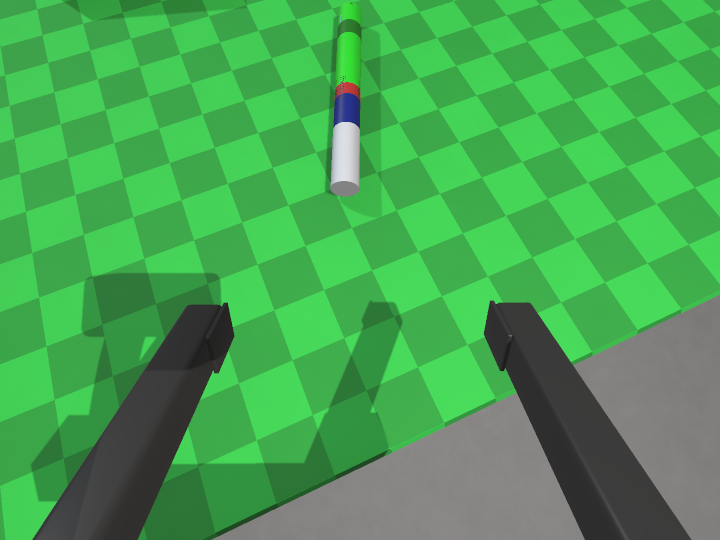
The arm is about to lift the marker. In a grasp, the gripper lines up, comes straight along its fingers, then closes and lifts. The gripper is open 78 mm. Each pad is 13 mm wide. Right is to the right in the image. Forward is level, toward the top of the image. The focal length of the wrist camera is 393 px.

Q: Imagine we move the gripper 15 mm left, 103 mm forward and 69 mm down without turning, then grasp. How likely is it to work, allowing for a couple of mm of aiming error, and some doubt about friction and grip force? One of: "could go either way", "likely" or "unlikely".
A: could go either way

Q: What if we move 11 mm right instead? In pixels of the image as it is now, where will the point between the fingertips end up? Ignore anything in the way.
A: (394, 318)

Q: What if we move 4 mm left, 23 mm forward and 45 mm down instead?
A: (349, 290)

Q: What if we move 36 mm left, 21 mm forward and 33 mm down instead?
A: (269, 286)
